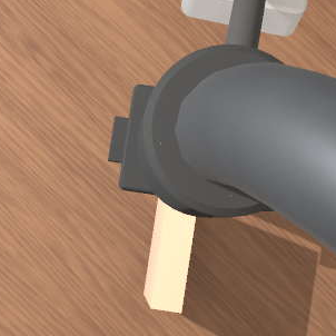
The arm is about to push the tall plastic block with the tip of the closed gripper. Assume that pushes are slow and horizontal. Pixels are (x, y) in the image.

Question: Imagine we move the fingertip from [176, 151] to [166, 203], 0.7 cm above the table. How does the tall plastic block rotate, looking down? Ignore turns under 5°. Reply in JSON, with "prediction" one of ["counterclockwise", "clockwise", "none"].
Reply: {"prediction": "none"}
